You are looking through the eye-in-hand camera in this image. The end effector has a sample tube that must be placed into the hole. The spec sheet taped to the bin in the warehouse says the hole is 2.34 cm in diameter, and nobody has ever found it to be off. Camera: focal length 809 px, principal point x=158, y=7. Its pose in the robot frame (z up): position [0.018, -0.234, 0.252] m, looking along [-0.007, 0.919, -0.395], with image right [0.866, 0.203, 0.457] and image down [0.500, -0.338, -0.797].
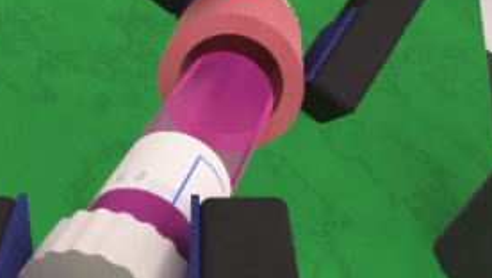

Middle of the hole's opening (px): x=230, y=84
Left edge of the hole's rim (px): x=178, y=74
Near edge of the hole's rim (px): x=239, y=34
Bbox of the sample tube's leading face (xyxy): [190, 54, 269, 127]
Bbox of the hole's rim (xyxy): [178, 33, 283, 133]
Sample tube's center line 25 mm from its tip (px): x=194, y=150
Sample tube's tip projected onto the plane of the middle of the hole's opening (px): x=230, y=83
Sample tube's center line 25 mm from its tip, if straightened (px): x=220, y=137

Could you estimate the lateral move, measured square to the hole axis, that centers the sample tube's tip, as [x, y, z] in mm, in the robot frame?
[-0.1, 0.0, -0.2]

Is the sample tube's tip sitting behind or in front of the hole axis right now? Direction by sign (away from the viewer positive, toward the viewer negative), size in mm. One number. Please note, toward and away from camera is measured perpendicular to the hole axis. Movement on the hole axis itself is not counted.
-0.2

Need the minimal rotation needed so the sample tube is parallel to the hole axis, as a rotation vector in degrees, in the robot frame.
[-12, 1, 6]

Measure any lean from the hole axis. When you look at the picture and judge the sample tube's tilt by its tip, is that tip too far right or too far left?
The tip is too far right.

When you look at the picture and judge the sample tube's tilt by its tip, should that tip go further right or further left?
The tip should go further left.

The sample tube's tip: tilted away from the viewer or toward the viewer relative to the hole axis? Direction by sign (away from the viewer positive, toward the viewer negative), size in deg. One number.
-9

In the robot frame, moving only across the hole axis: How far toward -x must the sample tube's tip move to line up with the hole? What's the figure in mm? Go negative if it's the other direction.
0.1

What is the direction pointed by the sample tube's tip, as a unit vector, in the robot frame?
[0.11, 0.99, 0.10]
